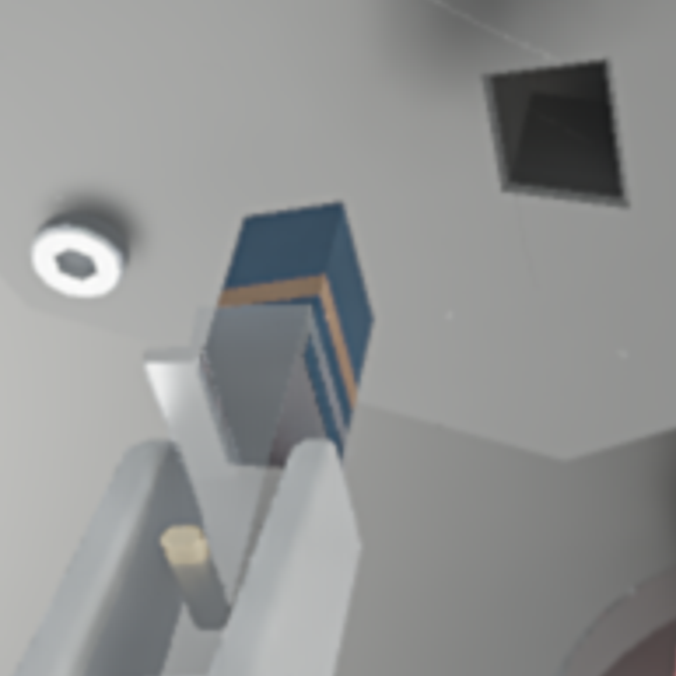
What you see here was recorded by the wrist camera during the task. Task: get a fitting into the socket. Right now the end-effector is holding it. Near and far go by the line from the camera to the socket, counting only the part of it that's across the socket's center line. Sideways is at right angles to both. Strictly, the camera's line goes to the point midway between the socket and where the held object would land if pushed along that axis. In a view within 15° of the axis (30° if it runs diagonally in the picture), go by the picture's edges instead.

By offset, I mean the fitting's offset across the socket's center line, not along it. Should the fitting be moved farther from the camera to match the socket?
No
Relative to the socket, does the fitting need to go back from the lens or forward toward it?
Forward toward the lens, 6.7 mm.
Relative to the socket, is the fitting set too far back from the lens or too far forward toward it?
Too far back from the lens, 6.7 mm.
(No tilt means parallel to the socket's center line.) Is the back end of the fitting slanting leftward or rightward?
It slants rightward.
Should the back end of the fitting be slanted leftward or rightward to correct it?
It should be slanted leftward.
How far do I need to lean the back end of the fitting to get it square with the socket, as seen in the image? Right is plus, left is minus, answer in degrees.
-3°
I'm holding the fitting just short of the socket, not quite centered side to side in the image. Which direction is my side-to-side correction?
Rightward.
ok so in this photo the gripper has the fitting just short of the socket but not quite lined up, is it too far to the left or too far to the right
too far to the left
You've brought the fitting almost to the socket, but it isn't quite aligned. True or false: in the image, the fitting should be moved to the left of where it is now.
False
